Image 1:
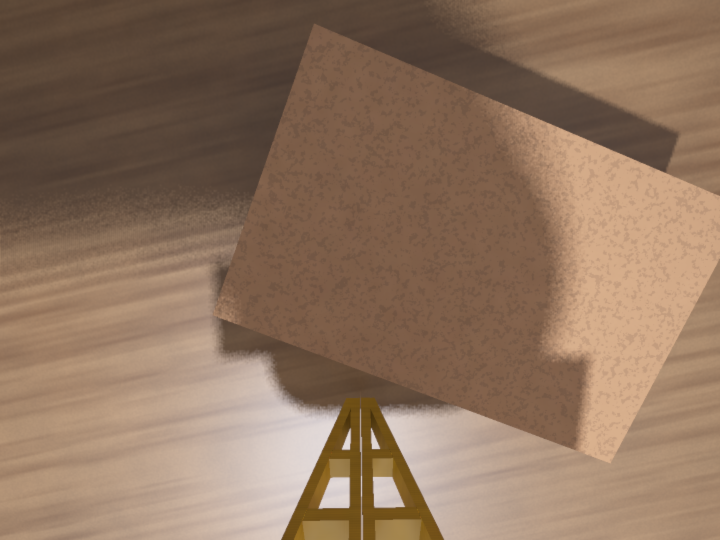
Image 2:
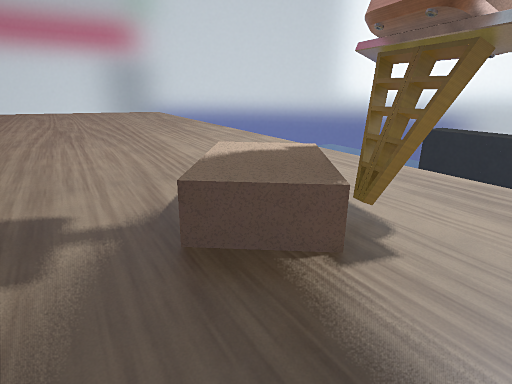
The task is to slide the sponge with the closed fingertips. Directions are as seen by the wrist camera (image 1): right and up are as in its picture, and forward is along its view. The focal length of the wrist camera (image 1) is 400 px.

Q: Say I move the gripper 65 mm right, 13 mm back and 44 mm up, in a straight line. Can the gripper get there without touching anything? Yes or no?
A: No

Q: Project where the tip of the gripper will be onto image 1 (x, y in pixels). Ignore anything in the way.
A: (594, 266)

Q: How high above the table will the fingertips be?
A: 15 mm

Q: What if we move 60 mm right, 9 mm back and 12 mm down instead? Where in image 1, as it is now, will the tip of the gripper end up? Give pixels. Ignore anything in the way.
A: (566, 459)
